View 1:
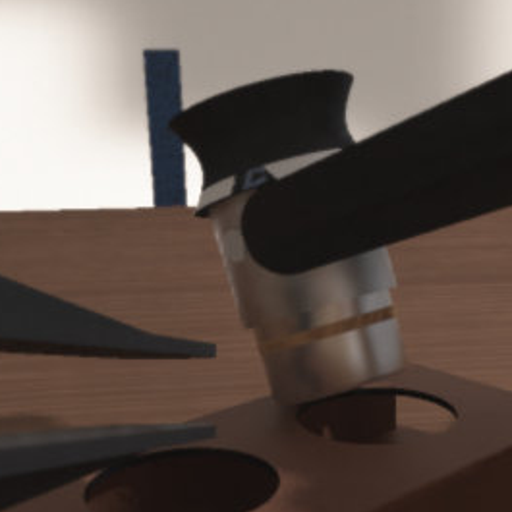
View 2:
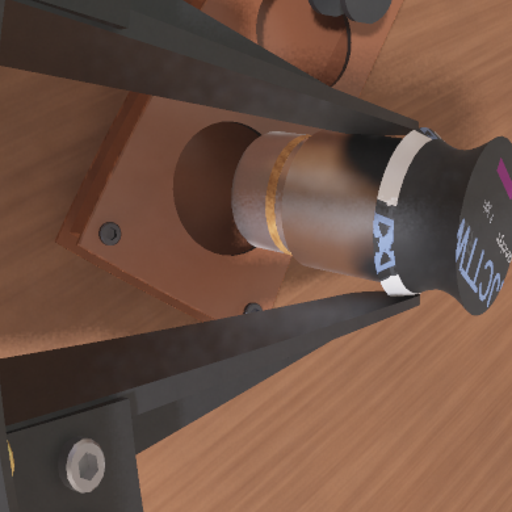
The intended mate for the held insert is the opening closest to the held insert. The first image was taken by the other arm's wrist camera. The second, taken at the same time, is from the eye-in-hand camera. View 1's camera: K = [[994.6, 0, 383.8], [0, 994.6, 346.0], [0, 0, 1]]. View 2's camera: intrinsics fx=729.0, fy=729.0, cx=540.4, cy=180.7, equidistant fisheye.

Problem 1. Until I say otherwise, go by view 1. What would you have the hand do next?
Tilt the held insert's back end 16° to the right and 15° nearer to the camera, pivoting on its tip. Move the held insert 6.7 mm to the right and 2.3 mm nearer to the camera. Then guide it straight in.
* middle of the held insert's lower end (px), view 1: (343, 386)
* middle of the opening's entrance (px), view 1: (376, 413)
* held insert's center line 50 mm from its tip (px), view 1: (273, 144)
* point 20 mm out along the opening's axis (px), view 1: (376, 316)
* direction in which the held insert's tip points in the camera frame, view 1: [0.27, 0.96, 0.05]
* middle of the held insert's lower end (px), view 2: (266, 189)
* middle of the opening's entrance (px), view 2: (231, 188)
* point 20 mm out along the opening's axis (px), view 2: (277, 186)
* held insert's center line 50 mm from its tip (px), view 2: (456, 220)
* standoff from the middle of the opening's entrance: 5.0 mm
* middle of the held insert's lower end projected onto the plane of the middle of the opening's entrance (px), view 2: (255, 189)
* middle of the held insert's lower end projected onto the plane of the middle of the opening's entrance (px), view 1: (343, 409)
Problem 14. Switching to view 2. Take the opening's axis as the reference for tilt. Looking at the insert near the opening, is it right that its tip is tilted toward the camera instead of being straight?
Yes
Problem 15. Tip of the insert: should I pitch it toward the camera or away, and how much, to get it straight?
Away, 19°
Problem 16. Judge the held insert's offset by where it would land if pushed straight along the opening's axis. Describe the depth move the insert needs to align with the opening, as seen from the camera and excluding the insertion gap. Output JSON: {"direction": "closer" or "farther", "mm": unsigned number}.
{"direction": "closer", "mm": 7.0}
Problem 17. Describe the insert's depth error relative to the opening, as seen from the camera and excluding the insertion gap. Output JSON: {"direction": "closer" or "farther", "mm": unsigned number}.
{"direction": "farther", "mm": 7.0}
